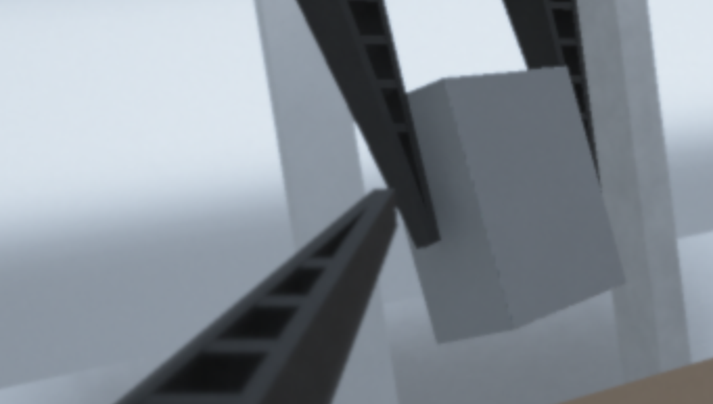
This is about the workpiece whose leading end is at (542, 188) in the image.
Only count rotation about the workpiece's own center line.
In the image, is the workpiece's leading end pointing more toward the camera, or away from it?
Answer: Toward
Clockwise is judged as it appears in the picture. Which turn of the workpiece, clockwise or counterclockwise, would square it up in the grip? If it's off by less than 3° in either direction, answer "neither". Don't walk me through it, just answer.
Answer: Clockwise
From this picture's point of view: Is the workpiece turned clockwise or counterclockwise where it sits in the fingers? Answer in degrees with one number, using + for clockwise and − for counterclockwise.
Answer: -5
